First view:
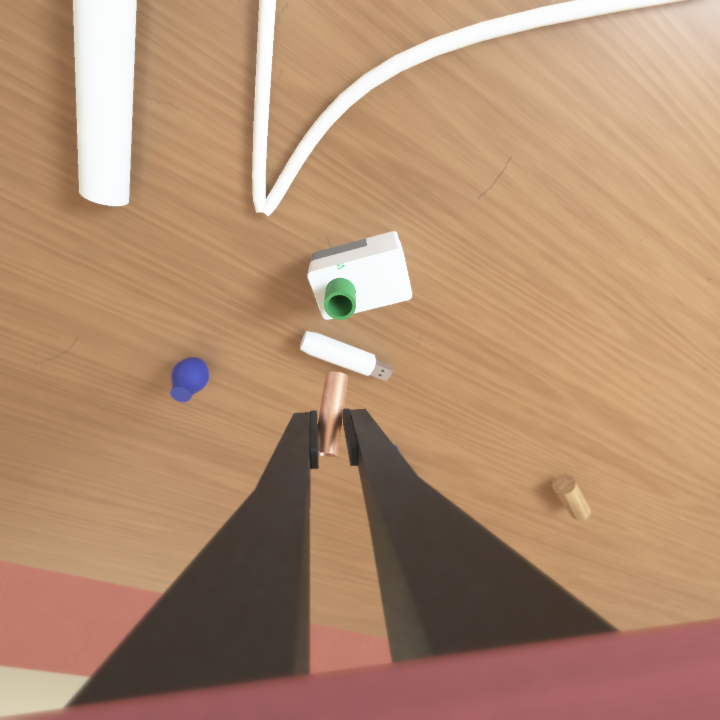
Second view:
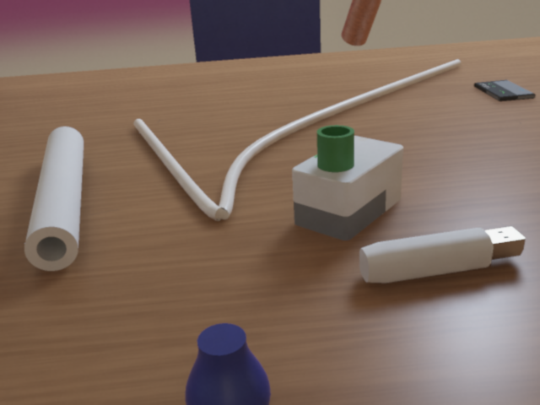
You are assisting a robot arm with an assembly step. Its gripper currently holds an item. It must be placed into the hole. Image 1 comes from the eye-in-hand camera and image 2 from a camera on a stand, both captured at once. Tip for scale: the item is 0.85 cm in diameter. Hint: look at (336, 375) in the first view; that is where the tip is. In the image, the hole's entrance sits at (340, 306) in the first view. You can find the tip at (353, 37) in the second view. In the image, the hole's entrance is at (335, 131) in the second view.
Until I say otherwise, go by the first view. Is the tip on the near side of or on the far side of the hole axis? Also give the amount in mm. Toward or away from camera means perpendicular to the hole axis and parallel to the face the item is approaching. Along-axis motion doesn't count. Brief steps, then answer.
The first view: tip at (336, 375), hole at (340, 306)
The second view: tip at (353, 37), hole at (335, 131)
Let g be the gap along the axis, d the offset away from the first view's camera, and s the offset to the right in the first view
s ≈ -0.1 mm
In the first view it looks 25.7 mm out along the axis: 0.48 g + 0.88 d = 25.7
In the second view it looks 30.2 mm out along the axis: 0.94 g - 0.26 d + 0.21 s = 30.2
Solving: g = 35.0 mm, d = 10.1 mm
Final answer: 10.1 mm to the far side
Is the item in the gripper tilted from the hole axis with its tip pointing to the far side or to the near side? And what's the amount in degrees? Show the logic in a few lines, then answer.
If it were straight, the item would be seen about 39° from end-on
It's seen about 71° from end-on
Its tail end leans 71 - 39 = 32° to the far side, so its tip points to the near side
Final answer: 32° to the near side
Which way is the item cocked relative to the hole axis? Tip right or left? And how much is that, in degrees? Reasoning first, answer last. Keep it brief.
Tip at (336, 375)
20 mm back along its center line: (329, 428)
If it were straight, that would be at (335, 413)
The difference has a component of 5.5 px left
At about 2.92 px/mm, that's 5.5 / 2.92 = 1.9 mm
Its tail end leans asin(1.9 / 20) = 5° that way, so its tip points right
Final answer: 5° right
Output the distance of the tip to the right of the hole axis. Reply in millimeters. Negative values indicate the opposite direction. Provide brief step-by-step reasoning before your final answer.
Tip at (336, 375), hole at (340, 306)
Gap along the axis ≈ 34.9 mm
Pushed straight in, it lands at (338, 326)
Its miss has a component of 0.2 px left
Scale that way ≈ 2.3 px/mm
Offset = 0.2 / 2.3 = 0.1 mm
Final answer: -0.1
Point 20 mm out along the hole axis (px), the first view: (338, 331)
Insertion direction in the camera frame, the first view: [-0.03, -0.60, 0.80]
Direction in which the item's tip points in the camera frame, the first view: [0.11, -0.92, 0.37]
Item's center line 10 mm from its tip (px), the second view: (362, 11)
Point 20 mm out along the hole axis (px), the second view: (335, 76)
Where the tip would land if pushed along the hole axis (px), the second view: (353, 138)
